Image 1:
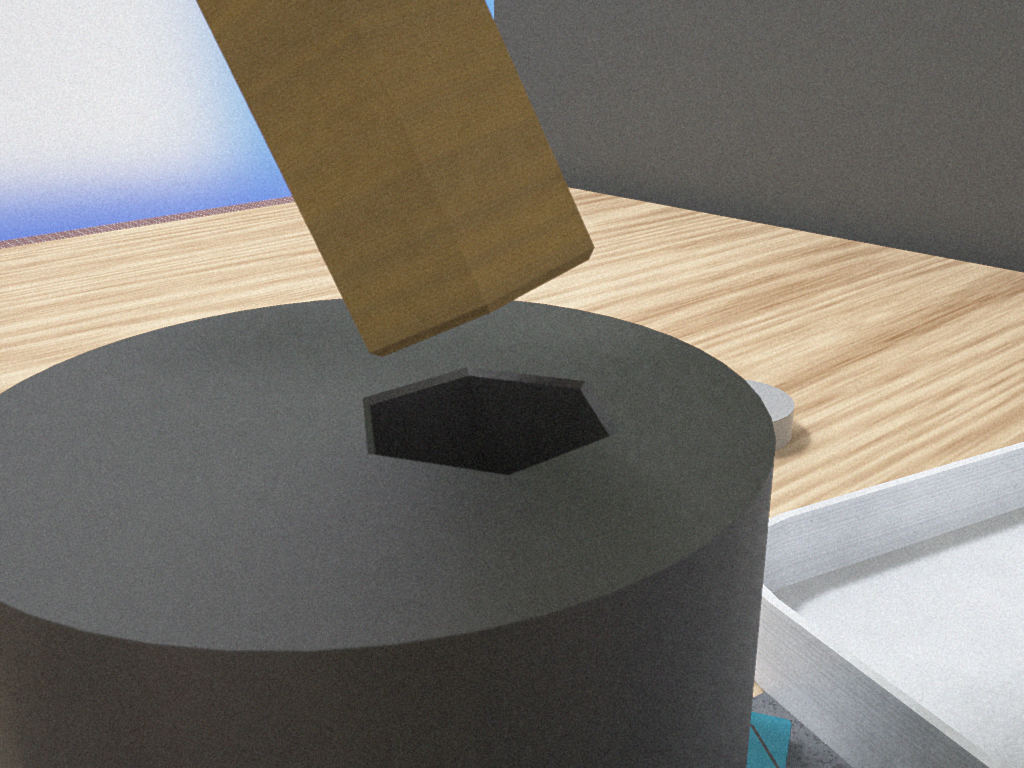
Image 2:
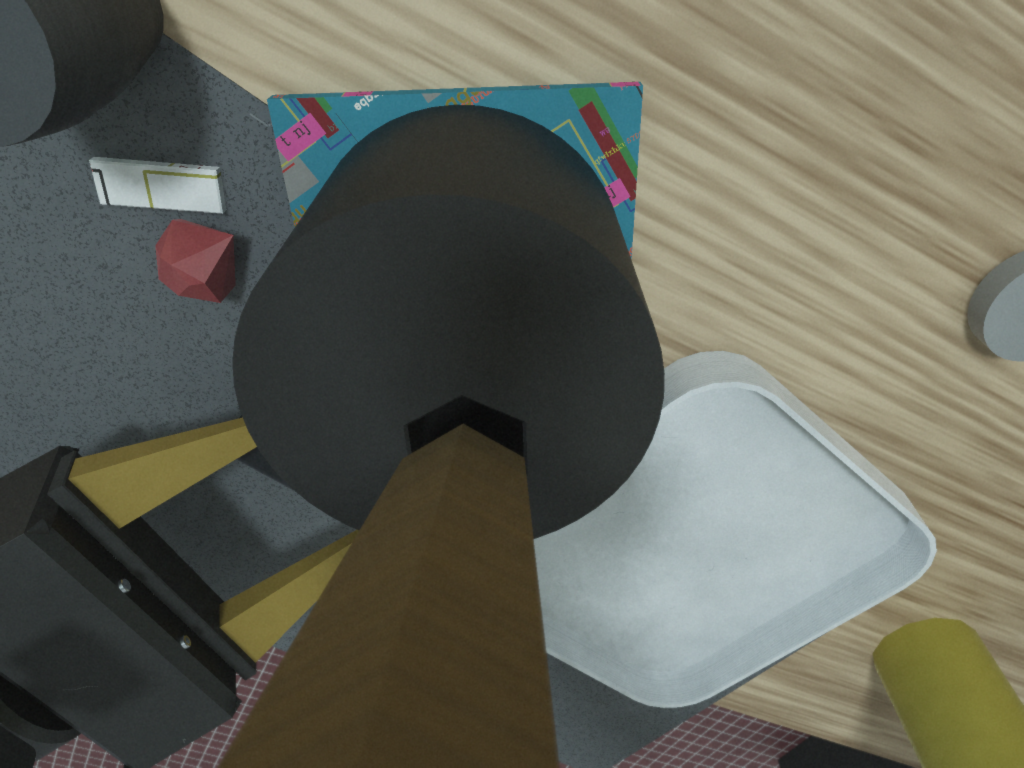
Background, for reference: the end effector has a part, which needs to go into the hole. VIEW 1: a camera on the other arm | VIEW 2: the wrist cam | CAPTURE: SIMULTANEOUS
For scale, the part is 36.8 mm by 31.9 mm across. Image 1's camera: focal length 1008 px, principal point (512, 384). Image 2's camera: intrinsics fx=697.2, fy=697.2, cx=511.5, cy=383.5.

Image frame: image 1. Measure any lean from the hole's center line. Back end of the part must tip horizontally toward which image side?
Right
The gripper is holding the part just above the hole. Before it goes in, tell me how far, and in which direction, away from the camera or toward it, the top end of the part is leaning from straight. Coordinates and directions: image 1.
12 degrees, away from the camera
